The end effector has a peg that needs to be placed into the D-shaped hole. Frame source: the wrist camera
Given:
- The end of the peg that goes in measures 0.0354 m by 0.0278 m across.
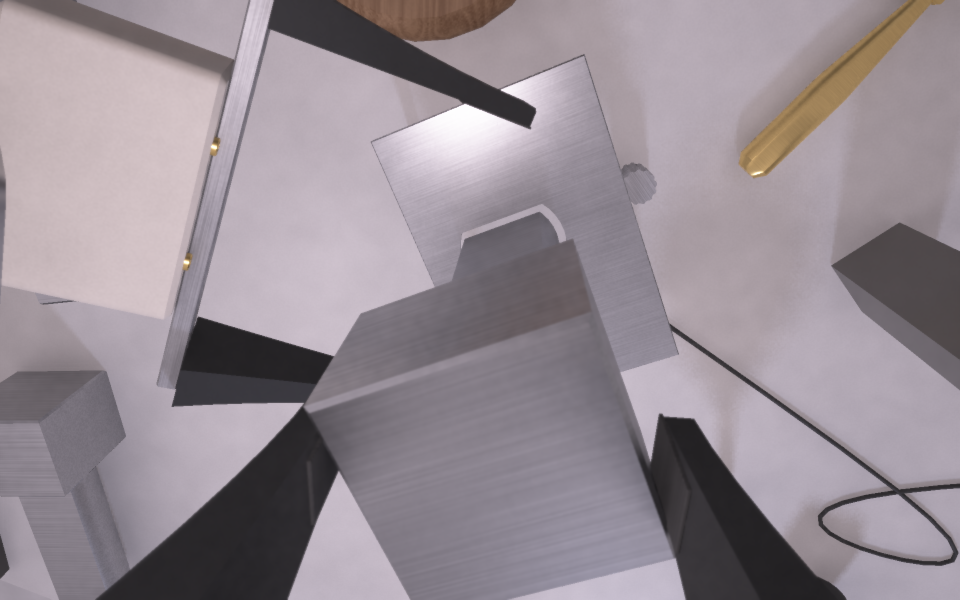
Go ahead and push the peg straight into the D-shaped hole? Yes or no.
Yes. It's lined up and straight, so guide it straight in.

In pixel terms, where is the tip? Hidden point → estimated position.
(511,249)

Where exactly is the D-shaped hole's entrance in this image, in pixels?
(513,248)

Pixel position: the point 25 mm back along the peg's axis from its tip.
(510,271)

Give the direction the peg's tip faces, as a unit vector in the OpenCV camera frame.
[0.06, -0.37, 0.93]

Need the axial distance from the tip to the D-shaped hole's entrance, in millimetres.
0.3

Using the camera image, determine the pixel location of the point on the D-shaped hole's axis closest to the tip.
(513,249)

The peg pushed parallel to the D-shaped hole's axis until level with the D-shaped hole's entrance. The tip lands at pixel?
(511,249)
